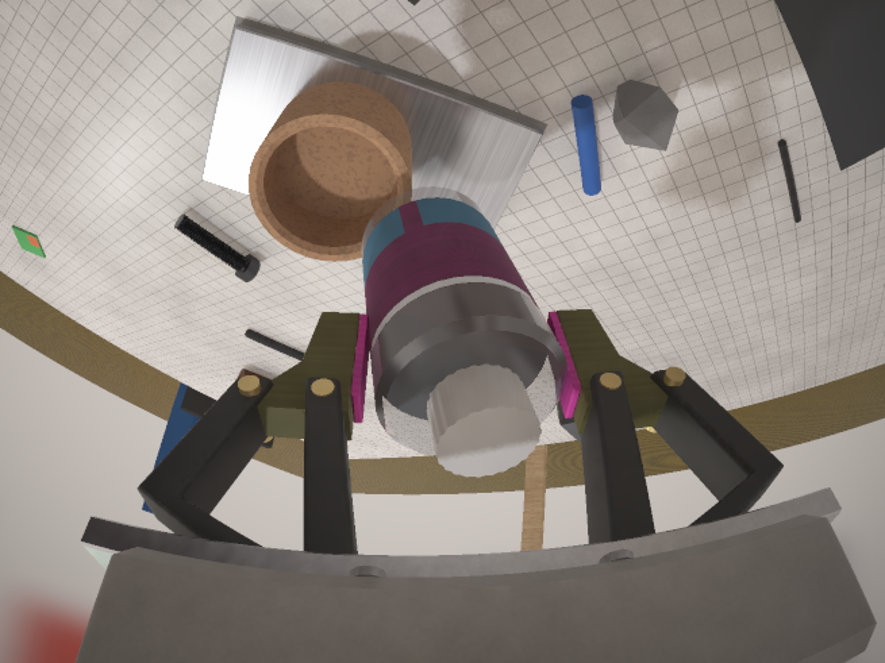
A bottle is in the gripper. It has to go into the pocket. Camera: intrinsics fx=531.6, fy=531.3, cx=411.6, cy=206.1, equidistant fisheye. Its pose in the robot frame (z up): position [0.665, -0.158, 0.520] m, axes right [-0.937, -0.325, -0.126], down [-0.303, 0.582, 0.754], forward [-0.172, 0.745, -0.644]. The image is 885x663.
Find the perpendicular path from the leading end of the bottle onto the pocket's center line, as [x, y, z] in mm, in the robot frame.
[34.2, -2.8, -1.1]

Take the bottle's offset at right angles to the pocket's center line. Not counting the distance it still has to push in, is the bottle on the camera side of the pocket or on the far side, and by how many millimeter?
On the far side, 10.8 mm.

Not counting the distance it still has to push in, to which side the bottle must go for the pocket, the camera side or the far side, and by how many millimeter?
To the camera side, 10.8 mm.

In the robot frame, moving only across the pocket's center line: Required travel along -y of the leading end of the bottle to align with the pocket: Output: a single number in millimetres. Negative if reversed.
2.8

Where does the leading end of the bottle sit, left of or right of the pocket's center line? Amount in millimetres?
Right, 32.6 mm

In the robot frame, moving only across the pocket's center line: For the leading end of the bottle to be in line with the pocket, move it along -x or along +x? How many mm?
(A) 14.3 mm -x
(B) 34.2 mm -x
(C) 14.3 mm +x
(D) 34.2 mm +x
D

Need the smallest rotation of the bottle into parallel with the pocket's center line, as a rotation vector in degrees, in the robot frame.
[-8, 4, 2]

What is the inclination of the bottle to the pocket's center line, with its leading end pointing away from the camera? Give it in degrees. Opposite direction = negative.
6

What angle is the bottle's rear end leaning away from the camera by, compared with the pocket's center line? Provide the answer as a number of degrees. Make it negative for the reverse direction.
-6

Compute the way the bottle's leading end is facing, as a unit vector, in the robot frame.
[0.08, 0.49, -0.87]
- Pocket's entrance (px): (328, 193)
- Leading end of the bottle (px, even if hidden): (426, 245)
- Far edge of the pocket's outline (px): (325, 249)
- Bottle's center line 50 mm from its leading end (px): (457, 343)
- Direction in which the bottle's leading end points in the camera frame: [-0.12, -0.40, 0.91]
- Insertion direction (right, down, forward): [0.00, -0.49, 0.87]
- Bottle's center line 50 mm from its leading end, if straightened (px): (431, 359)
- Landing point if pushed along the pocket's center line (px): (426, 232)
